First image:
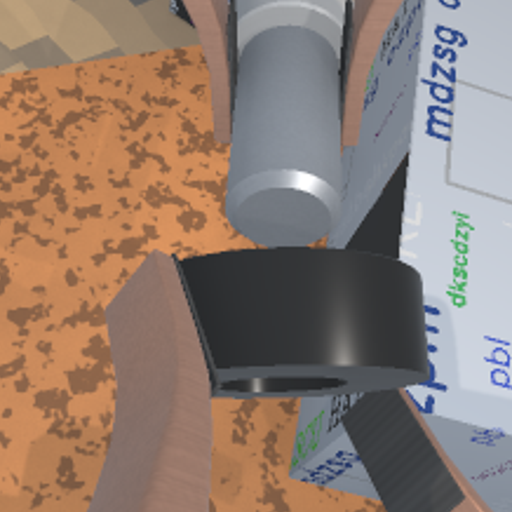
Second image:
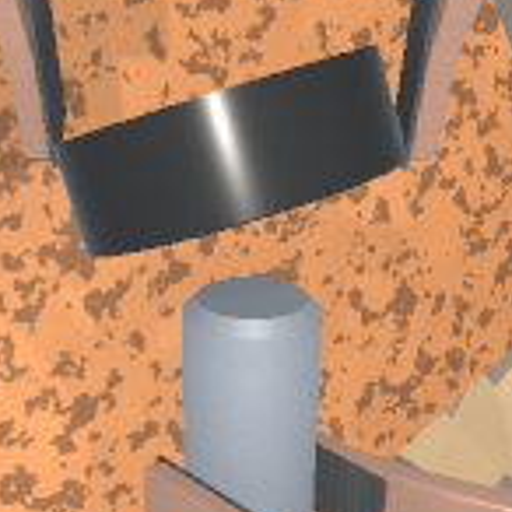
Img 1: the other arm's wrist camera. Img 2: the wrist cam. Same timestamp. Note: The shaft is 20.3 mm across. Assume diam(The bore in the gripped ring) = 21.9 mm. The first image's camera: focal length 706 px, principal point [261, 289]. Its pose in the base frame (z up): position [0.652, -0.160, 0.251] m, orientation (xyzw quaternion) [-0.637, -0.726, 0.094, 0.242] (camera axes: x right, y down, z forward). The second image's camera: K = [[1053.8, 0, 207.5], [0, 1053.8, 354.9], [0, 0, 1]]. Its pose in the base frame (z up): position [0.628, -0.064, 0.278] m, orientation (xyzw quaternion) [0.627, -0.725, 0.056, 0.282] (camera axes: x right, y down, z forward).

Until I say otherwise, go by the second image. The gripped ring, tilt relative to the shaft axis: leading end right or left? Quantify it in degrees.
right, 17°
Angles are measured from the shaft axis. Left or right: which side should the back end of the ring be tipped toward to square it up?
Right
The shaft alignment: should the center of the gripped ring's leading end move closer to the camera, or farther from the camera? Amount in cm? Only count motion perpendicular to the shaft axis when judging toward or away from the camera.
closer, 0.2 cm
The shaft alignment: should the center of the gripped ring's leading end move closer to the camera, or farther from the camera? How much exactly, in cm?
closer, 0.2 cm
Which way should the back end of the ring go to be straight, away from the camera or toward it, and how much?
Toward the camera, 12 degrees.
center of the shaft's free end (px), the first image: [283, 219]
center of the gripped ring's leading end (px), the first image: [277, 288]
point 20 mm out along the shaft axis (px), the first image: [279, 318]
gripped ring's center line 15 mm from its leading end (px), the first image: [280, 380]
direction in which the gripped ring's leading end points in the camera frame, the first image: [-0.03, -0.97, 0.24]
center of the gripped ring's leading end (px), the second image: [245, 206]
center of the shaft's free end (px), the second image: [252, 296]
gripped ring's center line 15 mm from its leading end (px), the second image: [214, 101]
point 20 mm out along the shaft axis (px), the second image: [254, 160]
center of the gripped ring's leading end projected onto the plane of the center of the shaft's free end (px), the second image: [244, 291]
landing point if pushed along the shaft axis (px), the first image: [279, 227]
